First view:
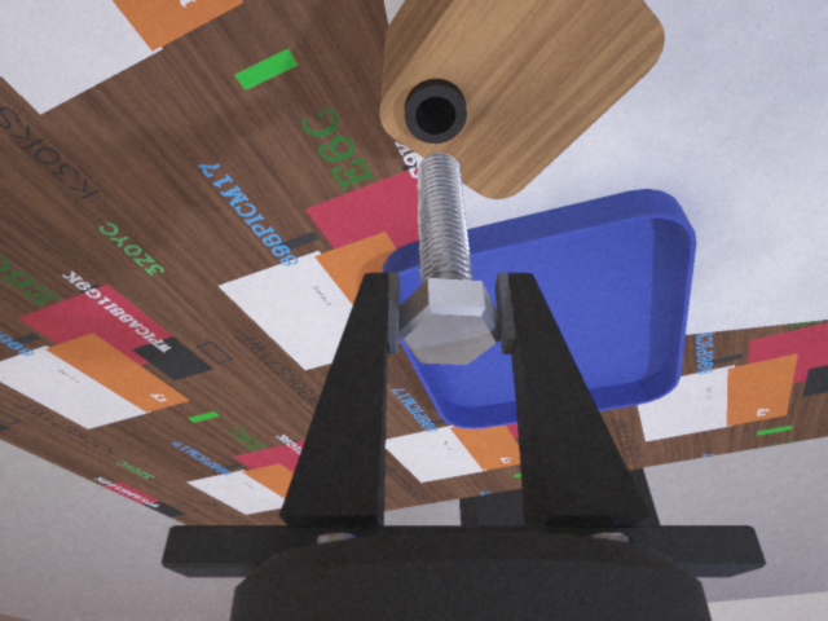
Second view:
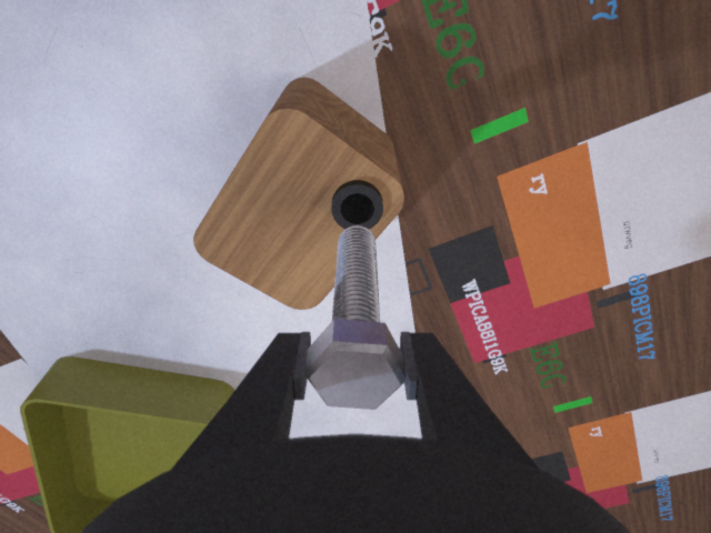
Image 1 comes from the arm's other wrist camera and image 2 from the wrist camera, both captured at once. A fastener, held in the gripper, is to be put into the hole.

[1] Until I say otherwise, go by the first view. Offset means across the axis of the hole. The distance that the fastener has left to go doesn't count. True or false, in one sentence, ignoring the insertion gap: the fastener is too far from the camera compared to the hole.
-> True, it is too far from the camera.
